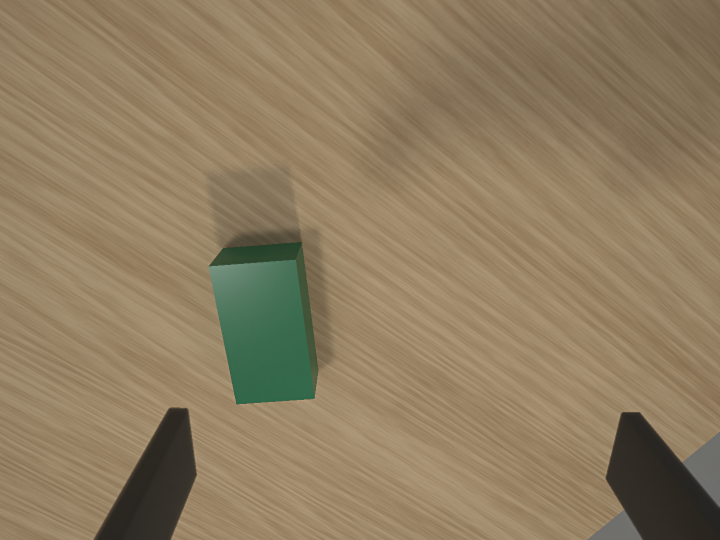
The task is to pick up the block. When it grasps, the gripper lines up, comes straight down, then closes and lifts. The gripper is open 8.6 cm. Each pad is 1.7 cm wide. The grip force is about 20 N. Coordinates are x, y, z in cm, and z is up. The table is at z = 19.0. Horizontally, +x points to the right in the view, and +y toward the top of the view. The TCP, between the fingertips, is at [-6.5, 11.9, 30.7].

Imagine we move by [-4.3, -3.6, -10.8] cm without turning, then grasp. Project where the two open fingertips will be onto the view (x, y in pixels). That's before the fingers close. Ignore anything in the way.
[180, 340] and [379, 342]

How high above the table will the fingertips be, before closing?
1.0 cm

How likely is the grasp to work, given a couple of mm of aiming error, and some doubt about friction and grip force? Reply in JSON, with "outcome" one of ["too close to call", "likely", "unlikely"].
{"outcome": "likely"}
